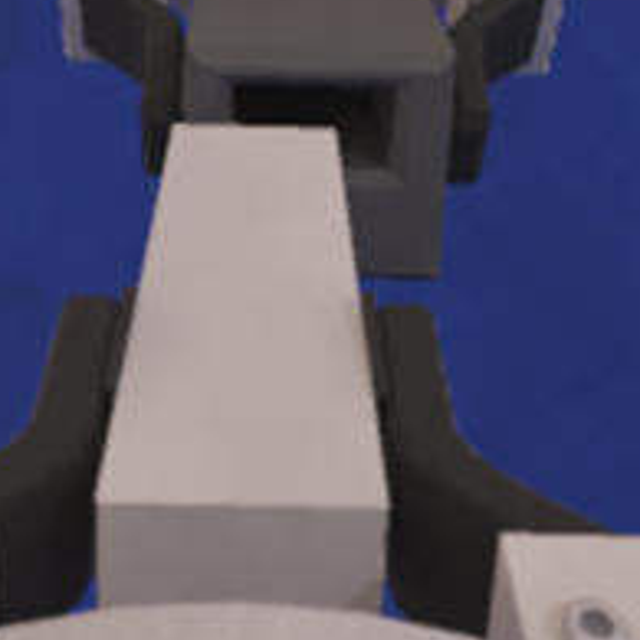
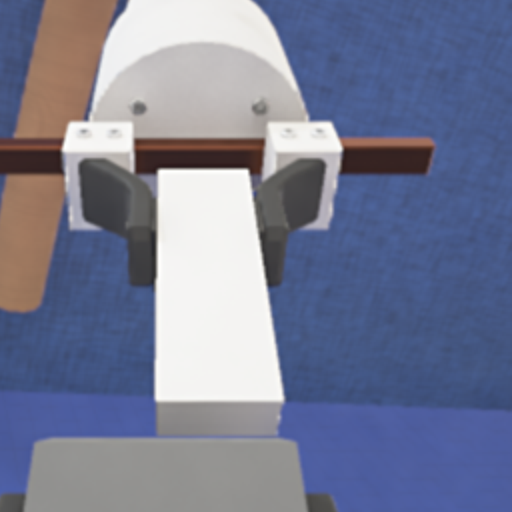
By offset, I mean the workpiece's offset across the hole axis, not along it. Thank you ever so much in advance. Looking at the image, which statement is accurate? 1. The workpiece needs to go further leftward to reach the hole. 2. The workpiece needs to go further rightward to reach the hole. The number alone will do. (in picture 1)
2
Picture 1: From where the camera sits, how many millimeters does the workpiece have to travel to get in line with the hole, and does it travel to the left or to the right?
9 mm, to the right
